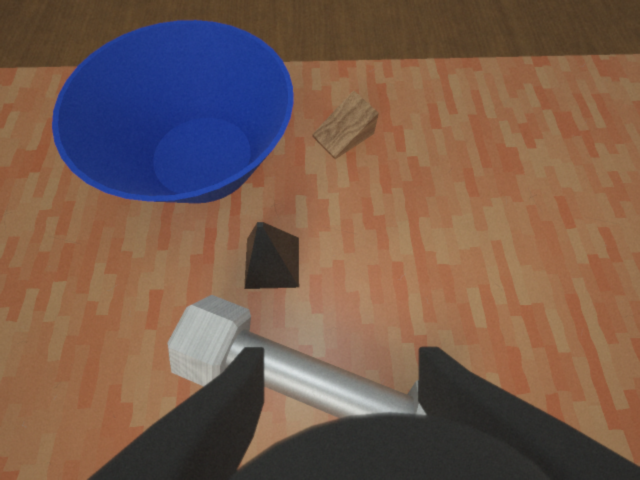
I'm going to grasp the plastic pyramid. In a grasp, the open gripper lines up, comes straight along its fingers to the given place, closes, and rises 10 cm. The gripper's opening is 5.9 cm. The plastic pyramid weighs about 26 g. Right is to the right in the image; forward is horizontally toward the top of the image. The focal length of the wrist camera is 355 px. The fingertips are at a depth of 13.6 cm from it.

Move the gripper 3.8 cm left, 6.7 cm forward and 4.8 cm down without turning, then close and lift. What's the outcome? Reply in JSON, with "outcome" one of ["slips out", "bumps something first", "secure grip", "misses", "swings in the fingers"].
{"outcome": "secure grip"}

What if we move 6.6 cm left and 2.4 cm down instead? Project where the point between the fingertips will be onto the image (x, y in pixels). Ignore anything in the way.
(190, 378)

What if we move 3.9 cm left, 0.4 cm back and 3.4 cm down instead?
(252, 388)

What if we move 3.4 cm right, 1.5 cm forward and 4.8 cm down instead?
(399, 349)

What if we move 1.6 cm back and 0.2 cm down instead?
(342, 422)

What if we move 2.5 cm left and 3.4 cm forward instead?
(280, 289)
